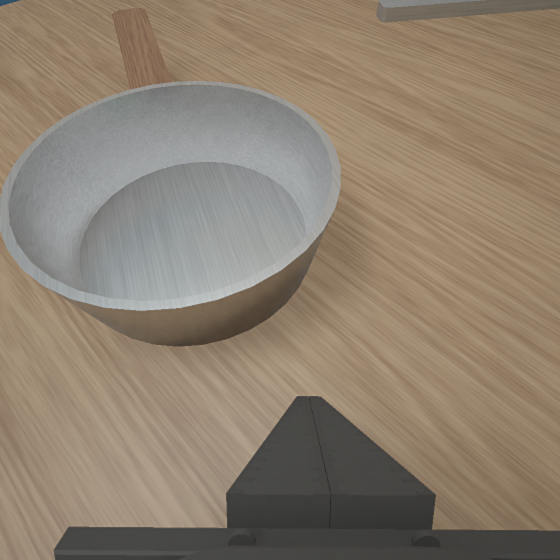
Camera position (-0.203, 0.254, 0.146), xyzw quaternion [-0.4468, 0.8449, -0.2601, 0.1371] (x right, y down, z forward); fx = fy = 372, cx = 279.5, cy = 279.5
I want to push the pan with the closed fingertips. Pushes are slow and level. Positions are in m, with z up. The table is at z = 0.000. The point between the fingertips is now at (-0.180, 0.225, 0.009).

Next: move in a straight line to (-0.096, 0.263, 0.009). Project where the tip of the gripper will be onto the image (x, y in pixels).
(120, 299)

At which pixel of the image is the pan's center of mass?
(186, 204)

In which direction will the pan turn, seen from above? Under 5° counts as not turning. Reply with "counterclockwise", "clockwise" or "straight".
clockwise

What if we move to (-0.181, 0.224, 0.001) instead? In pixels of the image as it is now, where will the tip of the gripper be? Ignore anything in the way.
(311, 421)

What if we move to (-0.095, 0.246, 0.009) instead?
(157, 278)

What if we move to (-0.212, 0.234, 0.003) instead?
(345, 518)
